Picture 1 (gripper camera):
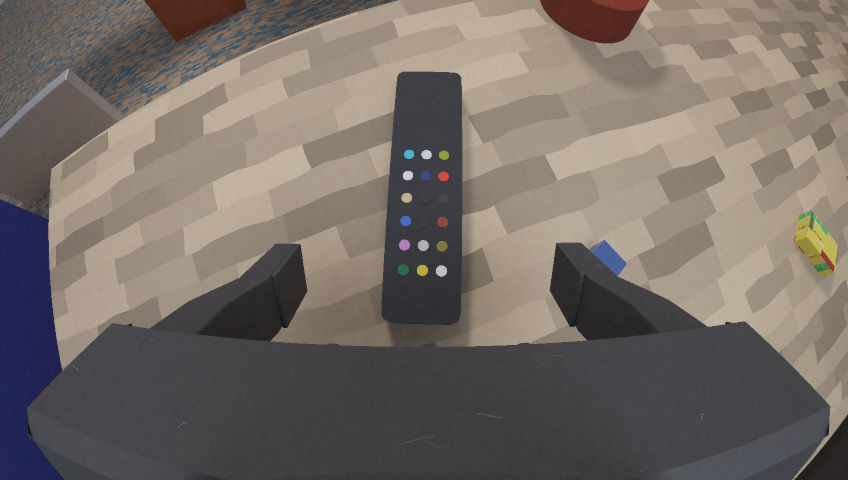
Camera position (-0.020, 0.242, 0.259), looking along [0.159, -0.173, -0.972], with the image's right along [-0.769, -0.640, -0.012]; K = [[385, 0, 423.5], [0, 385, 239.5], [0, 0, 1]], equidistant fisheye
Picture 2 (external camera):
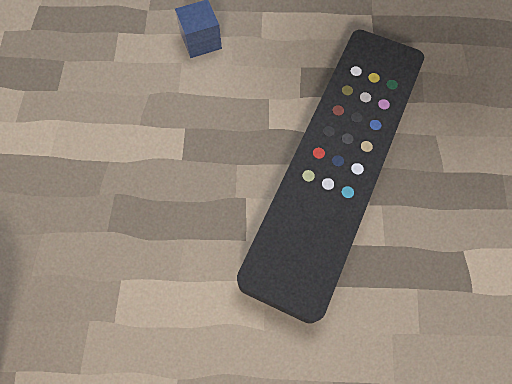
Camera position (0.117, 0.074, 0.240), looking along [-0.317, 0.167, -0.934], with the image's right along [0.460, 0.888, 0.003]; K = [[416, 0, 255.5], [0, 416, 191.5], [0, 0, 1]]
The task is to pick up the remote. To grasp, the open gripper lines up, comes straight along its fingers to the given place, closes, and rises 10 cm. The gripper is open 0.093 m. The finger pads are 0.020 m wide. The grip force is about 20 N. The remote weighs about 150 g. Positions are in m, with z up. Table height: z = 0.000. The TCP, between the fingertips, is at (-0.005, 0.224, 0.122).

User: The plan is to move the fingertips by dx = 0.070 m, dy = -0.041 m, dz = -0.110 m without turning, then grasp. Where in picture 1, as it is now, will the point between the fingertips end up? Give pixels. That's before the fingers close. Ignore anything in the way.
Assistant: (388, 185)

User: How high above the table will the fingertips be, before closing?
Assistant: 0.012 m

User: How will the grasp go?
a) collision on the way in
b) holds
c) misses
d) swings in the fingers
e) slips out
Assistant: a

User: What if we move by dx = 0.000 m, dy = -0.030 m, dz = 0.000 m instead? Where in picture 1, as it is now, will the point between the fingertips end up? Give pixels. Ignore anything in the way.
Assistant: (478, 208)

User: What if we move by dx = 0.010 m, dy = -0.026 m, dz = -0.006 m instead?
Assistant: (451, 204)
